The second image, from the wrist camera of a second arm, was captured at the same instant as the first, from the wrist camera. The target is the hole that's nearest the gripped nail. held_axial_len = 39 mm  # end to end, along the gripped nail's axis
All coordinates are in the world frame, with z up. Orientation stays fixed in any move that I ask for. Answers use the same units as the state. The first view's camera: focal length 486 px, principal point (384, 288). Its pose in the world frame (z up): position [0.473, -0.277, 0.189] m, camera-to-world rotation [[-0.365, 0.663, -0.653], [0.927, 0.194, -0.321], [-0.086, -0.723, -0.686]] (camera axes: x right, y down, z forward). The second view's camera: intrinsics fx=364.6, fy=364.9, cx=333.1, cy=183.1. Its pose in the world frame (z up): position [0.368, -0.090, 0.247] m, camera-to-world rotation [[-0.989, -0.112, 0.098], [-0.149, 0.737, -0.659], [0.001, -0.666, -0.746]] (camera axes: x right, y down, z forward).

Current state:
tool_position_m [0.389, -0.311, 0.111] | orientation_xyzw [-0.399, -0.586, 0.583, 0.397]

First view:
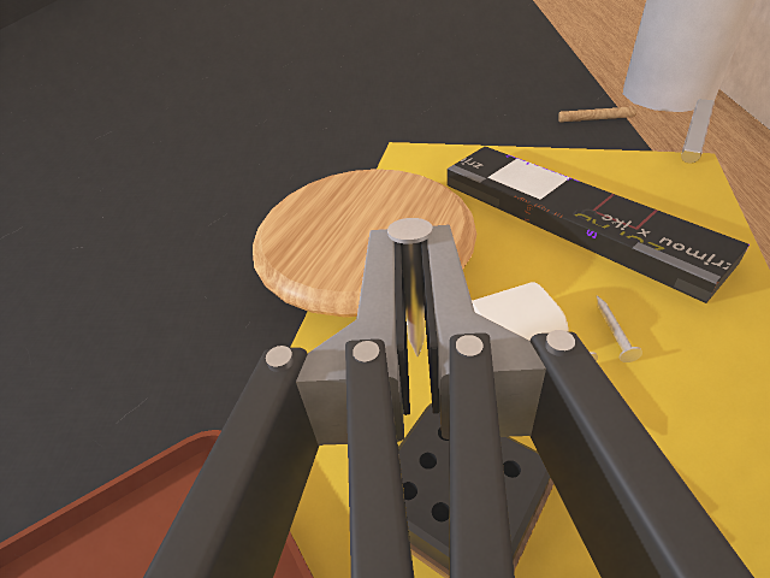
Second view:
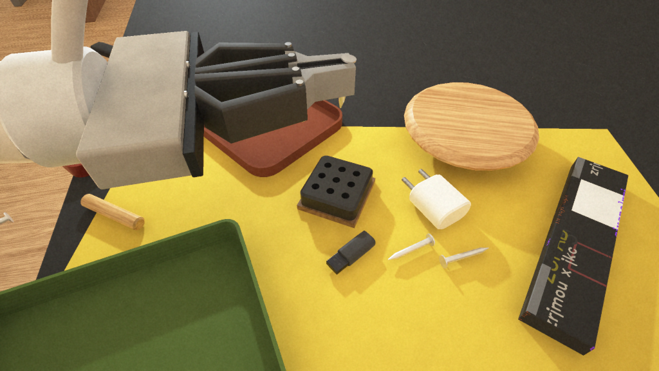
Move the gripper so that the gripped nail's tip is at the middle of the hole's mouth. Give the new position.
[0.386, -0.311, 0.047]

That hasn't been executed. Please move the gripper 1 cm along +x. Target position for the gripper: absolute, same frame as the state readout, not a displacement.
[0.399, -0.311, 0.111]

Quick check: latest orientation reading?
[-0.399, -0.586, 0.583, 0.397]
